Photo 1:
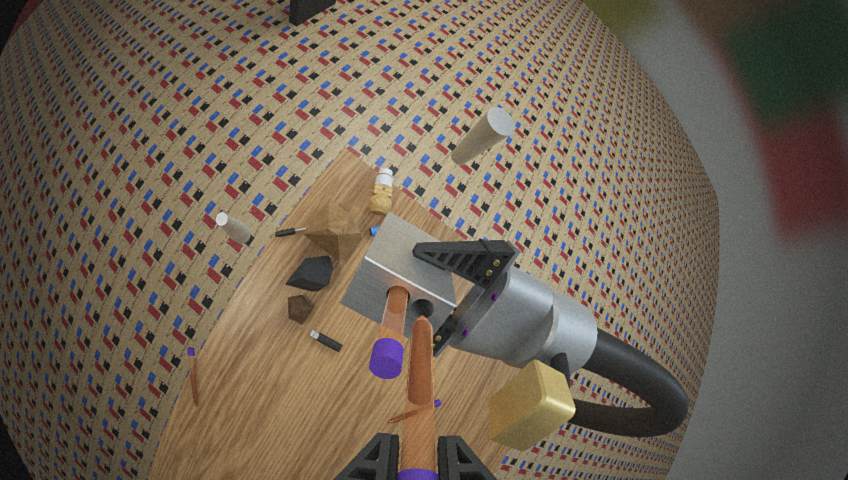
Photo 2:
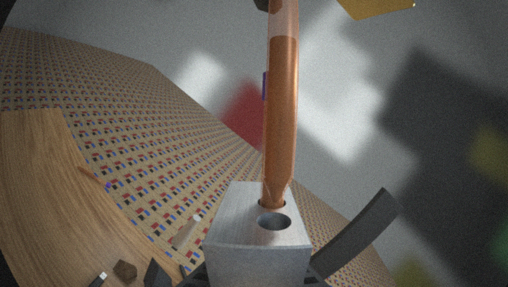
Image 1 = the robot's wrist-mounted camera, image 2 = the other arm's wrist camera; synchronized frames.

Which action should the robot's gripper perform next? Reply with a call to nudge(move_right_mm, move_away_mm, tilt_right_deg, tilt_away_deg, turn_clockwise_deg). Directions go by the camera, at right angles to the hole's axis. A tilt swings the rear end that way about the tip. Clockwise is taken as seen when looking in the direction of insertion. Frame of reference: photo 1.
nudge(0.0, 0.0, 0, 0, 0)
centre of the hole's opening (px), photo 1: [422, 308]
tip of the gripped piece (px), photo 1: [422, 317]
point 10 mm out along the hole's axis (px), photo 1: [422, 319]
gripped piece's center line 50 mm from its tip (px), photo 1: [419, 393]
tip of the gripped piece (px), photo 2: [275, 201]
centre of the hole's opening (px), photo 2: [274, 220]
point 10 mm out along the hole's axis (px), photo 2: [276, 195]
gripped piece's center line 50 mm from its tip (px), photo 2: [282, 46]
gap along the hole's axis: 8.0 mm
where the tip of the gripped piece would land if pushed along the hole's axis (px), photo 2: [274, 220]
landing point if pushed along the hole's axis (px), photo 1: [422, 308]

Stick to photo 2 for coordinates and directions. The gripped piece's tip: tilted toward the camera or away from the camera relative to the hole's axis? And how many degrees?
0 degrees

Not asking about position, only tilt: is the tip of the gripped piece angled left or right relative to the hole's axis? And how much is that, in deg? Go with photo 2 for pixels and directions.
0 degrees
